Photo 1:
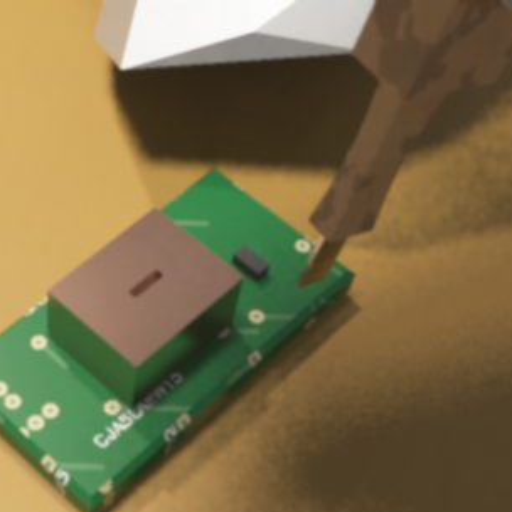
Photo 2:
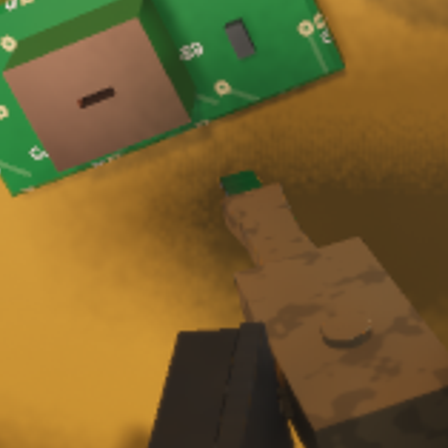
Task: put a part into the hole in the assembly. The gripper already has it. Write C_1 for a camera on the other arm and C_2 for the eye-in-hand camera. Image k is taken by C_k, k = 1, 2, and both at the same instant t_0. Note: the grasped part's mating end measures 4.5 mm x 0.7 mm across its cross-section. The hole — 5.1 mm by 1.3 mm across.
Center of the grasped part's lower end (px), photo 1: [309, 282]
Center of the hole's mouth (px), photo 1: [145, 283]
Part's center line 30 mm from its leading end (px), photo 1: [423, 67]
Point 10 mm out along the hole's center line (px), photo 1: [151, 232]
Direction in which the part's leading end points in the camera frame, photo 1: [-0.23, 0.63, 0.74]
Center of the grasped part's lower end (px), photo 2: [235, 175]
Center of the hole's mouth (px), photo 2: [96, 97]
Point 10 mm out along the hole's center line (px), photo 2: [84, 134]
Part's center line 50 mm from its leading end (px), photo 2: [368, 392]
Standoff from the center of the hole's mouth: 0.35 cm
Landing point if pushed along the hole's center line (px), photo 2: [236, 161]
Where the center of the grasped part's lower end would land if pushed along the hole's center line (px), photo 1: [304, 299]
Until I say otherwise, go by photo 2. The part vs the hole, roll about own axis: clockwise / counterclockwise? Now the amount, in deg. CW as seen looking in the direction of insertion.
Clockwise, 14.0°
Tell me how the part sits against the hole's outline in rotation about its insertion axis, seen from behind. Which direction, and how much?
Clockwise, 14.0 degrees
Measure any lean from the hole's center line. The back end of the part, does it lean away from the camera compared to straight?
No
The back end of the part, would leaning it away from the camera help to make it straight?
Yes
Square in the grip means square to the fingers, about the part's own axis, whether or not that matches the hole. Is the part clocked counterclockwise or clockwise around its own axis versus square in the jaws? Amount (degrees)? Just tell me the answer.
Counterclockwise, 0.8°
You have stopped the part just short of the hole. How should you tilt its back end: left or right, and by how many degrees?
Left, 13.4°
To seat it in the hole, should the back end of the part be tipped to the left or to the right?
left
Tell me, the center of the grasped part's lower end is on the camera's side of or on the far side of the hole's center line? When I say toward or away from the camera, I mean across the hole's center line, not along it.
Far side
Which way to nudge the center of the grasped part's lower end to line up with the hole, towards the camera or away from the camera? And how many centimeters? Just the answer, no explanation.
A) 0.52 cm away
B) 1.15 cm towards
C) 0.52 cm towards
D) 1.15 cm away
C
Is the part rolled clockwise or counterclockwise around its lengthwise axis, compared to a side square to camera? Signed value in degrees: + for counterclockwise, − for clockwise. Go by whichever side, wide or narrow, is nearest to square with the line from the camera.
-16.2
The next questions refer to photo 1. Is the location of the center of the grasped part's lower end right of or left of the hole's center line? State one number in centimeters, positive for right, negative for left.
1.92
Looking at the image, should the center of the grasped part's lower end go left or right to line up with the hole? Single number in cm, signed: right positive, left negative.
-1.92
